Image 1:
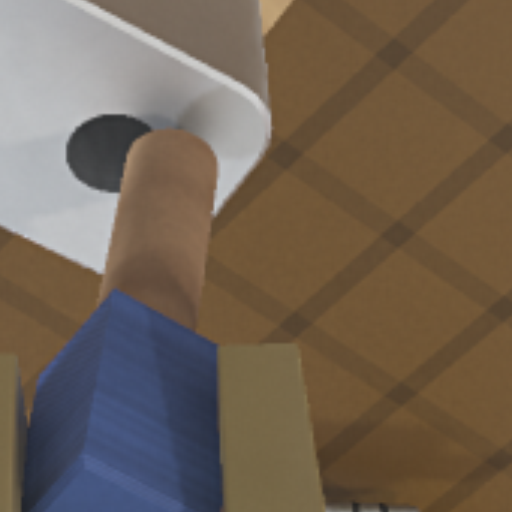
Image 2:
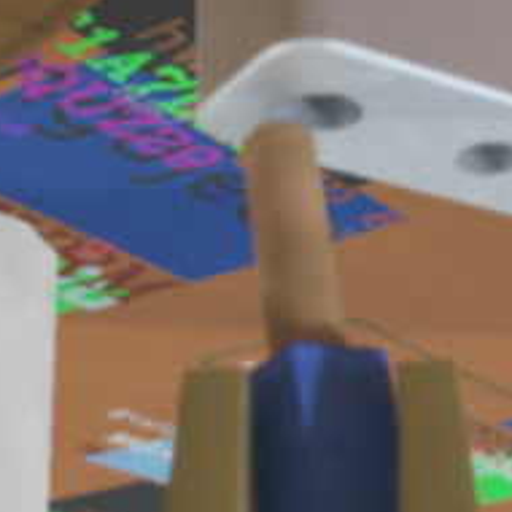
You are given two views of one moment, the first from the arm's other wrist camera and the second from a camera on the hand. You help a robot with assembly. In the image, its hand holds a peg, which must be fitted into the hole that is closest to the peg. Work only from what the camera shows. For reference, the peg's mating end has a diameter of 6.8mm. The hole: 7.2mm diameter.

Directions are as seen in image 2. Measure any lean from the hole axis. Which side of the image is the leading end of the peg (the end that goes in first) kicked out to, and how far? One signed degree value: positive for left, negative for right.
7°
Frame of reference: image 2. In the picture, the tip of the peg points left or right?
left
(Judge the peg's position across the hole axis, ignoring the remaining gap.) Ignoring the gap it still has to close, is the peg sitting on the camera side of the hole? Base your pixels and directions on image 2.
No
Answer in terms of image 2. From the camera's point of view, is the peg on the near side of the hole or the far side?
The far side.
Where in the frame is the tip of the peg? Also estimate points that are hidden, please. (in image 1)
(173, 159)
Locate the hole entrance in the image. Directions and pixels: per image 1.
(114, 153)
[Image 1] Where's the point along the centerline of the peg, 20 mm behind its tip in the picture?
(142, 339)
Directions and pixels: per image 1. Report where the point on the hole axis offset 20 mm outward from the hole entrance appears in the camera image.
(113, 328)
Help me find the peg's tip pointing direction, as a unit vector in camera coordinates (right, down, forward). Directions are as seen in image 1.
[0.07, -0.62, 0.78]
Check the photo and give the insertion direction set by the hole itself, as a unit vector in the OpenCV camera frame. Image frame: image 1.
[-0.05, -0.61, 0.79]
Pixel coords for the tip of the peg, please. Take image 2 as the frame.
(276, 133)
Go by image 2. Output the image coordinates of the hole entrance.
(323, 112)
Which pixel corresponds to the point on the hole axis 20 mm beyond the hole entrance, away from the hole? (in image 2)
(329, 319)
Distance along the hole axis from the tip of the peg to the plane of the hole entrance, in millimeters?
2 mm
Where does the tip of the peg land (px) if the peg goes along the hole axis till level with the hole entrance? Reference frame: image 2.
(275, 116)
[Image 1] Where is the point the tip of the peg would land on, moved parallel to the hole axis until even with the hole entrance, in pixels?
(173, 145)
